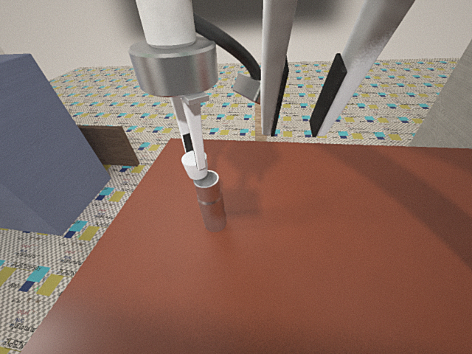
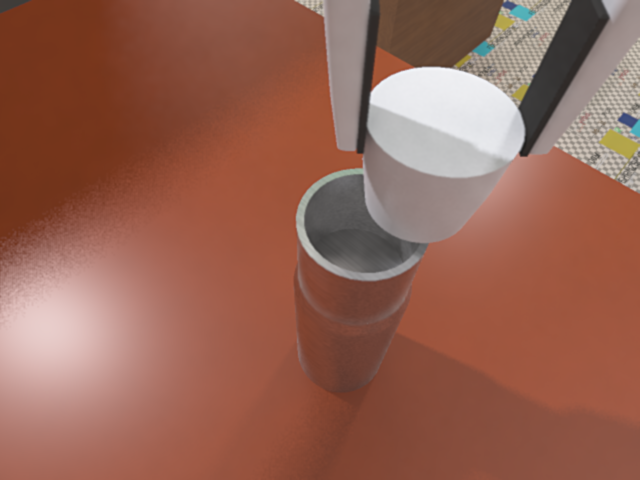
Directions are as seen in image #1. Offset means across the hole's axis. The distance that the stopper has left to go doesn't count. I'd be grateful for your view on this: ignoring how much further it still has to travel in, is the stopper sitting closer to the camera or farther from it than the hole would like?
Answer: farther
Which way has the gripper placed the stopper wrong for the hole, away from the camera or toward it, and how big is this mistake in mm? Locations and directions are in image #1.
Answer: Away from the camera, 13 mm.
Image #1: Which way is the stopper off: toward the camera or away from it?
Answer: Away from the camera, 13 mm.
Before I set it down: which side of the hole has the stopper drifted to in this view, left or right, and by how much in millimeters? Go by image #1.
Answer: Left, 9 millimeters
